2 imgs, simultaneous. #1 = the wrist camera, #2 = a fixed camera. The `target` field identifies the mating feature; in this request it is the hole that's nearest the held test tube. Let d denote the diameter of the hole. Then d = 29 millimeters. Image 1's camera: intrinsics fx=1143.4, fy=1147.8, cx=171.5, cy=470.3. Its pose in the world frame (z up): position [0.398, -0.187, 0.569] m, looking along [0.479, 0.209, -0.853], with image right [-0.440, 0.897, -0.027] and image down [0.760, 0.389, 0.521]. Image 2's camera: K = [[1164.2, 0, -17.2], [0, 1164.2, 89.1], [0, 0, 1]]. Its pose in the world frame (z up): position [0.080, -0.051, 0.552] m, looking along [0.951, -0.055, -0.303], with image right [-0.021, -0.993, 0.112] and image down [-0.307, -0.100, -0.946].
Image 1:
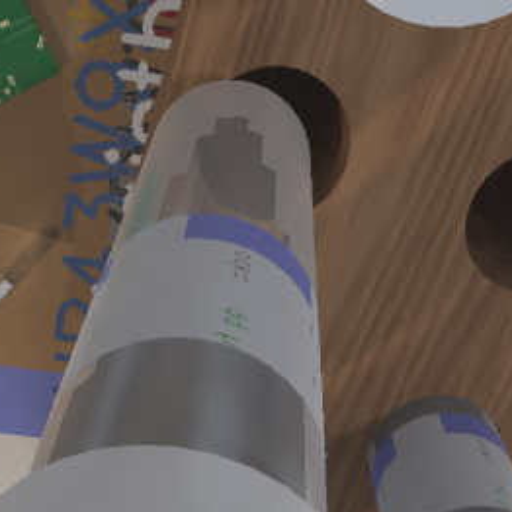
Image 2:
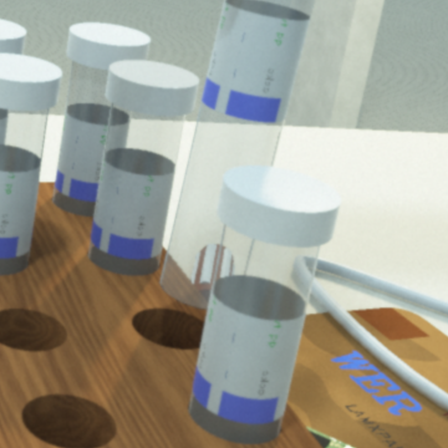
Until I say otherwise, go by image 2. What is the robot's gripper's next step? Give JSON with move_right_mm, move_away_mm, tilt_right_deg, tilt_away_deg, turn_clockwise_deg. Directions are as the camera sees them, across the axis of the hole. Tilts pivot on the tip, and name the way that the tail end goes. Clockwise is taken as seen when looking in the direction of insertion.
{"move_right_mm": -6.9, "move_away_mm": -4.9, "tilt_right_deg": -3, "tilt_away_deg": -2, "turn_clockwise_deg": 0}
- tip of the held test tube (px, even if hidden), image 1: [229, 160]
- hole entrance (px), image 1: [273, 145]
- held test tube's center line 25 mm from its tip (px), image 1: [222, 206]
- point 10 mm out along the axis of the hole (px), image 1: [275, 161]
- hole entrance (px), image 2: [172, 328]
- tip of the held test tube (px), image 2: [198, 293]
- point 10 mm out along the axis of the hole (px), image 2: [176, 303]
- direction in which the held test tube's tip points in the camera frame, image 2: [-0.17, 0.95, 0.27]
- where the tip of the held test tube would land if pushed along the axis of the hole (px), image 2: [192, 326]
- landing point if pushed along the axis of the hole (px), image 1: [228, 140]
